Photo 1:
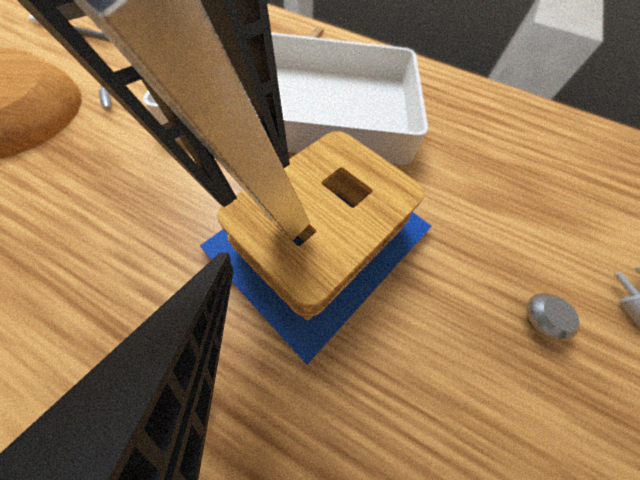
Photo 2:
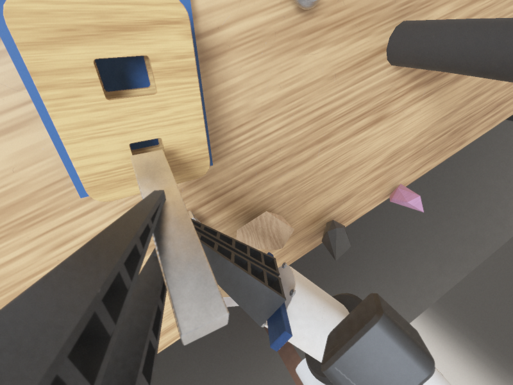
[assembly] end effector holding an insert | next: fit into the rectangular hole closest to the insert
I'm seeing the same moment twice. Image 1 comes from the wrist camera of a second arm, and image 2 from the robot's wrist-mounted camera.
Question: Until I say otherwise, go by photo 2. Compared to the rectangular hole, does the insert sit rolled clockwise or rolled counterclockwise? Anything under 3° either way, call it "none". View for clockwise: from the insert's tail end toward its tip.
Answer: none
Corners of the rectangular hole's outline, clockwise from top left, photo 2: [128, 143], [161, 137], [166, 158], [135, 165]
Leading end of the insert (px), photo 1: [289, 220]
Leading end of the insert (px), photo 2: [148, 161]
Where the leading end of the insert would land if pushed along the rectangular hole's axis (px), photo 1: [290, 229]
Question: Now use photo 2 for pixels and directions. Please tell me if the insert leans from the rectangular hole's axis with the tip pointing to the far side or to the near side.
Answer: Near side
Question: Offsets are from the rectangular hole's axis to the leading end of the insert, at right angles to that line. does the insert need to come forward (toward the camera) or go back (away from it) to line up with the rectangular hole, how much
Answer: forward, 2.4 mm
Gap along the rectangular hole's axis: 8.2 mm
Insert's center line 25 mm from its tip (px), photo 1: [273, 197]
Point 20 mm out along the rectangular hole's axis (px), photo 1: [295, 205]
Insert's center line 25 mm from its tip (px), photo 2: [159, 191]
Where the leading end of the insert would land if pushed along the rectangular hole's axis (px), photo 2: [146, 155]
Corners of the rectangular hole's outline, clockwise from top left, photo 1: [274, 224], [293, 210], [317, 231], [298, 247]
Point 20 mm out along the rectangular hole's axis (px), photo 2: [154, 164]
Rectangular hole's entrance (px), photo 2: [148, 151]
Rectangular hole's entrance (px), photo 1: [296, 227]
